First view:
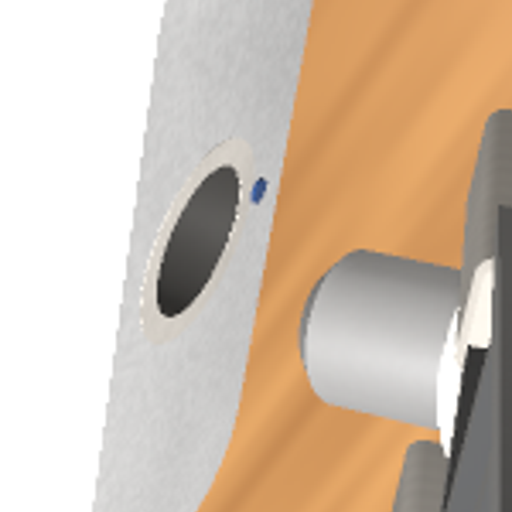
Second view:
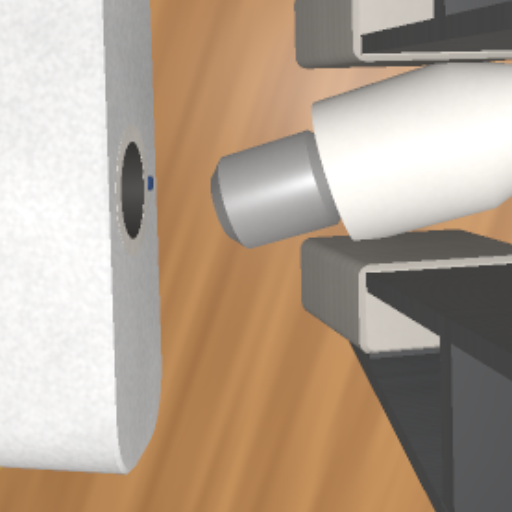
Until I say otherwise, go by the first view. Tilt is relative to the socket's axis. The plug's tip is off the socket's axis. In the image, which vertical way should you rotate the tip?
Up
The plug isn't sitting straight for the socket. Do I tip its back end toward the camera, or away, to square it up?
Away
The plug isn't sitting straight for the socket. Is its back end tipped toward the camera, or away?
Toward
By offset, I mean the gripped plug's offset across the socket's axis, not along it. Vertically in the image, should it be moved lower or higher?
Higher
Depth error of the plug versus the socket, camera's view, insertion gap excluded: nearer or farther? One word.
farther
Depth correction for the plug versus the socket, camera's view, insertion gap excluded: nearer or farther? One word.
nearer
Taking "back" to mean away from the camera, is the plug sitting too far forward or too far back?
too far back
